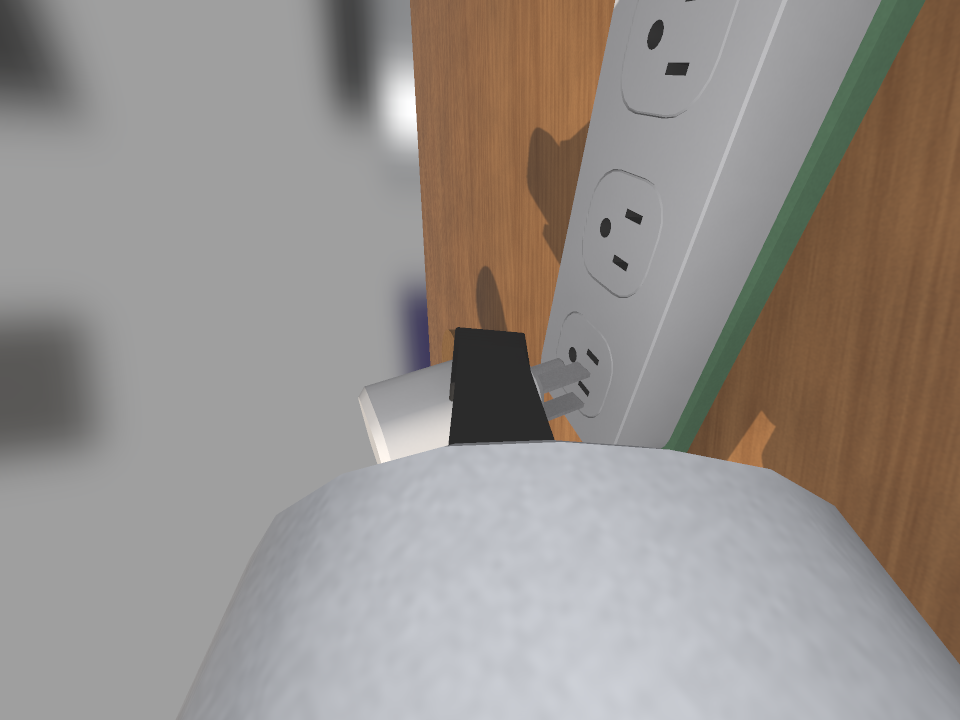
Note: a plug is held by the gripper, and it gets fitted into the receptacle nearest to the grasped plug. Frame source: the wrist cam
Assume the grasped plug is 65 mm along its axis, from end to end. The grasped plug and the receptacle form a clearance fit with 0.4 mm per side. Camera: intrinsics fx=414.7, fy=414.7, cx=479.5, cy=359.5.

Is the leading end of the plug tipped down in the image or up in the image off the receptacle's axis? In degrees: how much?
up, 11.3°

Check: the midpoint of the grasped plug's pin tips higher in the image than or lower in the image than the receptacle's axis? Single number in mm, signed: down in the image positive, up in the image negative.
3.2

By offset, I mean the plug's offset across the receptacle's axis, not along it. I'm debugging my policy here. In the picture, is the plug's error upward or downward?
Downward

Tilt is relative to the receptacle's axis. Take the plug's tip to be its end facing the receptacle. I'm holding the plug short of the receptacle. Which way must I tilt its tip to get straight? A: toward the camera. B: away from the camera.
A

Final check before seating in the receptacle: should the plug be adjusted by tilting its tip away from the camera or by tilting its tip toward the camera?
It should be adjusted by tilting its tip 2.6° toward the camera.

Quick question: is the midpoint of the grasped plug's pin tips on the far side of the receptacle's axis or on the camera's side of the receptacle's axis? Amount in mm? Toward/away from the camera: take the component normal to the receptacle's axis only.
camera's side, 6.2 mm

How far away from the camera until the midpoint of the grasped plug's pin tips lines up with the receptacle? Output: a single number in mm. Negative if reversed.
6.2
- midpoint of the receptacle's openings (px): (580, 364)
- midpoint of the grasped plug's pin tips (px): (571, 374)
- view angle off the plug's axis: 59.3°
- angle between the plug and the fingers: 64.1°
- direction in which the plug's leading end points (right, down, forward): [0.90, -0.28, 0.33]
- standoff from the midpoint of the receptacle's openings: 7.2 mm
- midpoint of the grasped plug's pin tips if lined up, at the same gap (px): (561, 366)
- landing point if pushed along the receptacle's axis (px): (591, 372)
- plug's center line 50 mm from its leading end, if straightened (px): (416, 392)
